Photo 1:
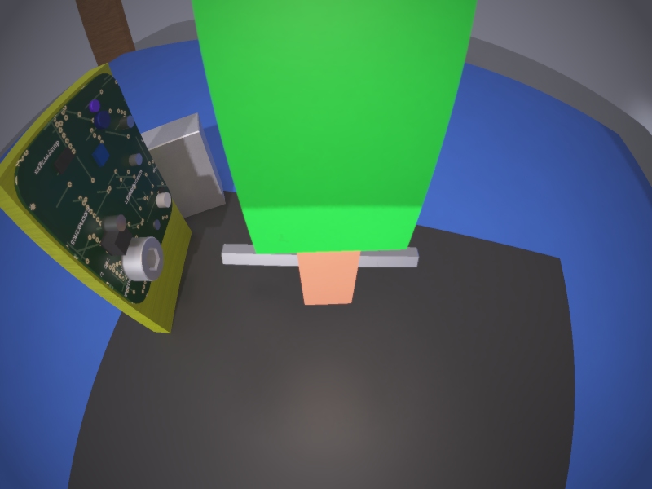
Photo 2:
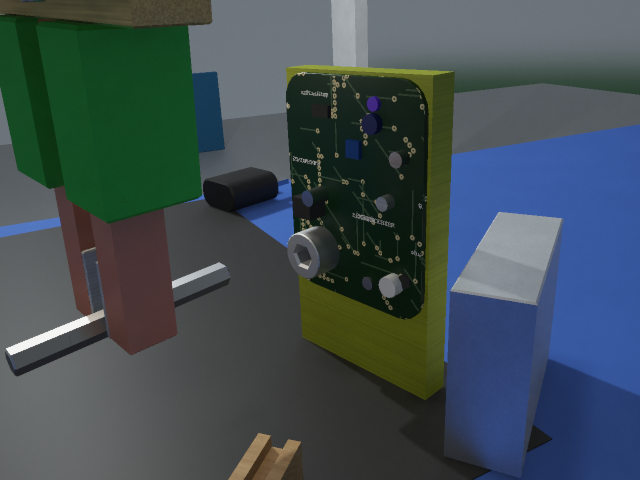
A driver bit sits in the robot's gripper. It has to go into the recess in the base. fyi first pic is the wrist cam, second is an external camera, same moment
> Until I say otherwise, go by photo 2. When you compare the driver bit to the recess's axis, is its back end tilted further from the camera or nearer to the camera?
further
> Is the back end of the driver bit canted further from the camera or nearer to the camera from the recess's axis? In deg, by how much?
3° further
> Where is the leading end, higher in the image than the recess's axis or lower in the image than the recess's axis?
higher
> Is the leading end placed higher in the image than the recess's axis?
yes
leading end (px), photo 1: [224, 254]
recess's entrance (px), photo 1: [153, 258]
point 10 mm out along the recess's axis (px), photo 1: [172, 258]
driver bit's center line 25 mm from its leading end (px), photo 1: [290, 255]
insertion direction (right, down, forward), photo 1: [-1.00, 0.03, -0.02]
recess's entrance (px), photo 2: [302, 256]
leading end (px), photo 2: [224, 272]
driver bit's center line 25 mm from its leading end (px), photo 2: [160, 299]
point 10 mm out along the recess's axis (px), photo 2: [283, 264]
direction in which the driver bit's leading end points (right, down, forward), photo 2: [0.73, -0.31, 0.60]
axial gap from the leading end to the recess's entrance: 35.2 mm
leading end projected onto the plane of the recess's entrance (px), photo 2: [299, 244]
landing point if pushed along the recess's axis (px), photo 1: [146, 256]
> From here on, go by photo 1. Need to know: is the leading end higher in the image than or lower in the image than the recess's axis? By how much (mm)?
1.2 mm higher
